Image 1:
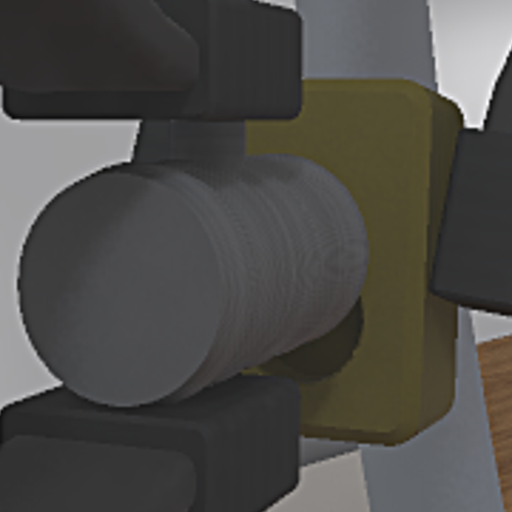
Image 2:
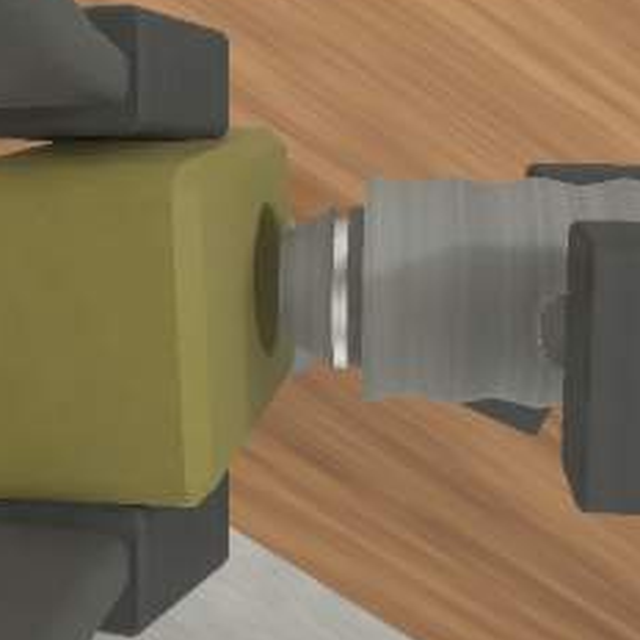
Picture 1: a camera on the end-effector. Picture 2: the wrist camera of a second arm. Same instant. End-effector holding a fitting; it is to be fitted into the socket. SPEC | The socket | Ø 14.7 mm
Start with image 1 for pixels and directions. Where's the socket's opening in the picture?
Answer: (298, 318)

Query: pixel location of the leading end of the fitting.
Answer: (302, 243)

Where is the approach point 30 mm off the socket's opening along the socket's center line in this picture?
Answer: (192, 338)

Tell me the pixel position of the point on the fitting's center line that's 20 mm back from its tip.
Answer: (228, 261)

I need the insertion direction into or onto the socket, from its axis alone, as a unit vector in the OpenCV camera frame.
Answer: [0.31, 0.11, 0.94]

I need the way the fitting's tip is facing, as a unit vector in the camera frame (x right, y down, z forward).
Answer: [0.35, 0.03, 0.94]

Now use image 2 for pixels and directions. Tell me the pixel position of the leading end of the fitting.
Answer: (284, 284)

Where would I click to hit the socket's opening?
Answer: (270, 277)

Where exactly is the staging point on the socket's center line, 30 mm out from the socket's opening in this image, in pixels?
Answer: (584, 277)

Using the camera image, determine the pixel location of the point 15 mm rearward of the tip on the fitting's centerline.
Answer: (450, 289)

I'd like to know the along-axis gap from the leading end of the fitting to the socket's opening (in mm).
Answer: 3.0

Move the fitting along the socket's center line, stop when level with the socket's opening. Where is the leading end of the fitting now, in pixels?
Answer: (251, 284)

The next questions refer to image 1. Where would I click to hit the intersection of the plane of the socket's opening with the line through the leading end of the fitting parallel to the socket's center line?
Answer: (311, 242)

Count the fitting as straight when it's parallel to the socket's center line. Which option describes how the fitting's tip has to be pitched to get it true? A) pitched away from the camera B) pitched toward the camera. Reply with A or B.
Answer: A

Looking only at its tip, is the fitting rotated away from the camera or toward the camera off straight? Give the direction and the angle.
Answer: Toward the camera, 3.1°

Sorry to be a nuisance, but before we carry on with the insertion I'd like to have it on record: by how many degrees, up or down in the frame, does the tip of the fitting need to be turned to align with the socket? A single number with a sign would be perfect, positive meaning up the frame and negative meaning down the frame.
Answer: -4.4°

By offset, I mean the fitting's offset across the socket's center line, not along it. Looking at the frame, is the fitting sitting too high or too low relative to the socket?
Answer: Too high

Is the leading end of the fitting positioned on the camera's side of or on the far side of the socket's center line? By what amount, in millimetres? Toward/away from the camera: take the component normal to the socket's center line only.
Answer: 2.4 mm to the camera's side

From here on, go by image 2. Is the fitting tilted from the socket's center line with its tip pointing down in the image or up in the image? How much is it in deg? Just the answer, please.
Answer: 1.3 deg up

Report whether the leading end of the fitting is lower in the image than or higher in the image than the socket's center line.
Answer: Lower

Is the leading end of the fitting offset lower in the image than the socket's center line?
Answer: Yes
